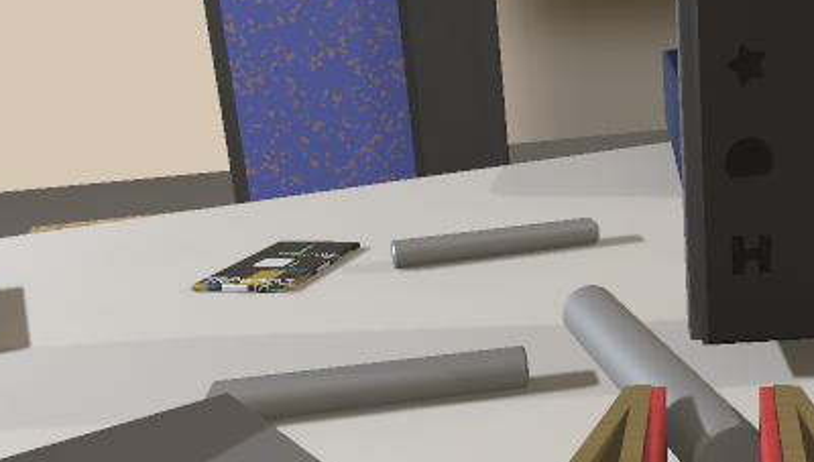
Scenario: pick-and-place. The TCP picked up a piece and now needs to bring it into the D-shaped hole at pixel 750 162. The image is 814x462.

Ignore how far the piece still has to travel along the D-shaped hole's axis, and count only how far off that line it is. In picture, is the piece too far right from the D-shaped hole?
No
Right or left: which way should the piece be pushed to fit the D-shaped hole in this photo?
It should be pushed to the right.
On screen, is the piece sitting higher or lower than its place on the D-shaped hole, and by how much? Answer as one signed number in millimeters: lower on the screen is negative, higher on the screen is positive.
-22 mm
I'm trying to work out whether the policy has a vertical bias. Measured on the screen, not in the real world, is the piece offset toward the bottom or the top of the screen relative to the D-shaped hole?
Bottom
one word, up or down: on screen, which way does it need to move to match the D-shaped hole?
up
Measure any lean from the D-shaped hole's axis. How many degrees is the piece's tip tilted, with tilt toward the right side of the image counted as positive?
-16.9°
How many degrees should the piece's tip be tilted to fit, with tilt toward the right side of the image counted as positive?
16.9°
